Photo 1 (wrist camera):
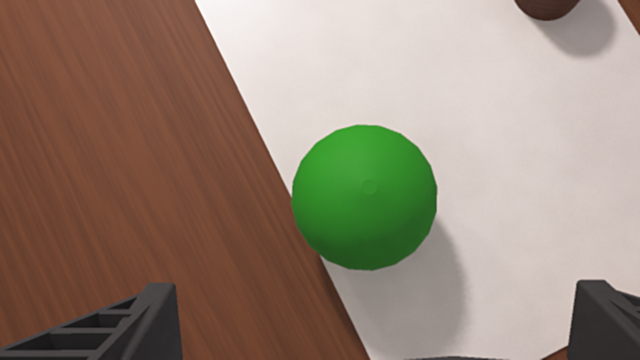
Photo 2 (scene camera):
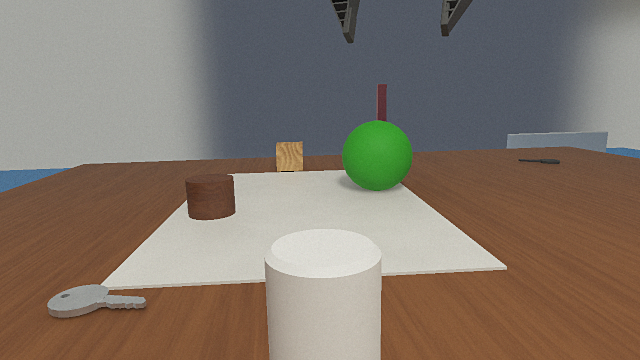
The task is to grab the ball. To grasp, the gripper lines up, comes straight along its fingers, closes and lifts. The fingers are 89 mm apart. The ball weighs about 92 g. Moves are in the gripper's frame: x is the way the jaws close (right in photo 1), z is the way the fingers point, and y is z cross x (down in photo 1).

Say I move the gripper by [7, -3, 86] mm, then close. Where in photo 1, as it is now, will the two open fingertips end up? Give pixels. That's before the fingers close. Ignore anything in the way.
[256, 196] and [487, 193]

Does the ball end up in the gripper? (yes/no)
no

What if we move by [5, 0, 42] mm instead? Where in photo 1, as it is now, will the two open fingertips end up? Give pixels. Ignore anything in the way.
[233, 247] and [524, 245]

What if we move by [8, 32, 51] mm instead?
[252, 324] and [515, 322]

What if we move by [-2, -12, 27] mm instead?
[194, 231] and [523, 228]

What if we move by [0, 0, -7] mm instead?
[171, 338] and [584, 336]
